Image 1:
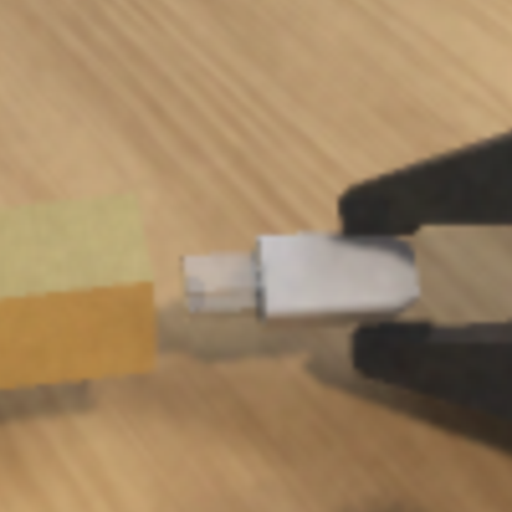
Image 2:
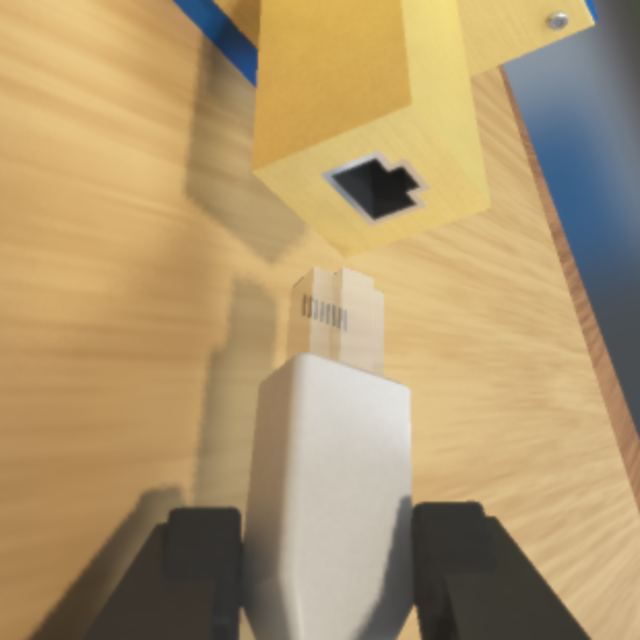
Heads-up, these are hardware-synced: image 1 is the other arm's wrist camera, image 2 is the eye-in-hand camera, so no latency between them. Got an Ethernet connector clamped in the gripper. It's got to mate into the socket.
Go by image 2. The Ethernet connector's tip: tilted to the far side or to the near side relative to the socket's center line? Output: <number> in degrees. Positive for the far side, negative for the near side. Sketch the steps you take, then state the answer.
If it were straight, the Ethernet connector would be seen about 58° from end-on
It's seen about 57° from end-on
Its rear end leans 58 - 57 = 1° to the near side, so its tip points to the far side
=> 1

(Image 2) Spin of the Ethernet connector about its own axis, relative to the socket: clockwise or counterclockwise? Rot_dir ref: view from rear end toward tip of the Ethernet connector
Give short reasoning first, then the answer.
Across its tip, its midline runs from (302, 276) to (371, 301)
Matched to the socket, that would run from (316, 268) to (357, 308)
So it's rolled about 27° counterclockwise
=> Counterclockwise

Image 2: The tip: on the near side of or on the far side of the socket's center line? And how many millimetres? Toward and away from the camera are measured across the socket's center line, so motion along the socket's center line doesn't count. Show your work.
Image 2: tip at (337, 289), socket at (374, 190)
Image 1: tip at (183, 289), socket at (146, 281)
Let g be the gap along the axis, d the offset away from image 2's camera, and s the offset to the right in image 2
s ≈ -5.8 mm
In image 2 it looks 13.9 mm out along the axis: 0.78 g + 0.62 d + 0.02 s = 13.9
In image 1 it looks 7.2 mm out along the axis: 1.0 g - 0.08 d + 0.02 s = 7.2
Solving: g = 8.3 mm, d = 12.2 mm
=> 12.2 mm to the far side

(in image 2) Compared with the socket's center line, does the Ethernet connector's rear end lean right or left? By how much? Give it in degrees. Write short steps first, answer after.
Tip at (337, 289)
30 mm back along its center line: (329, 498)
If it were straight, that would be at (342, 500)
The difference has a component of 12.5 px left
At about 8.27 px/mm, that's 12.5 / 8.27 = 1.5 mm
Its rear end leans asin(1.5 / 30) = 3° that way, so its tip points right
=> 3° left
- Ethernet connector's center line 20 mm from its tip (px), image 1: (281, 283)
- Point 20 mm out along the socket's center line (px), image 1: (249, 269)
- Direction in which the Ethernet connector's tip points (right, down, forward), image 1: [-1.00, 0.06, -0.03]
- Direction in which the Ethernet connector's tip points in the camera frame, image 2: [0.05, -0.76, 0.65]
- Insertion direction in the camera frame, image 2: [-0.01, -0.78, 0.63]
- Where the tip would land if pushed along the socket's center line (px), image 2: (336, 241)
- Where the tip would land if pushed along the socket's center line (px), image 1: (142, 293)

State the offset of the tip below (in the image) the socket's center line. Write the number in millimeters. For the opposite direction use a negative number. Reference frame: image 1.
2.3

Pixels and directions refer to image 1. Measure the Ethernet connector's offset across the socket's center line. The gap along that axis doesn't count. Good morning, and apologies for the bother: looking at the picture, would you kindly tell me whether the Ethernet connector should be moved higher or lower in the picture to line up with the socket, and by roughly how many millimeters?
Higher, by 2.3 mm
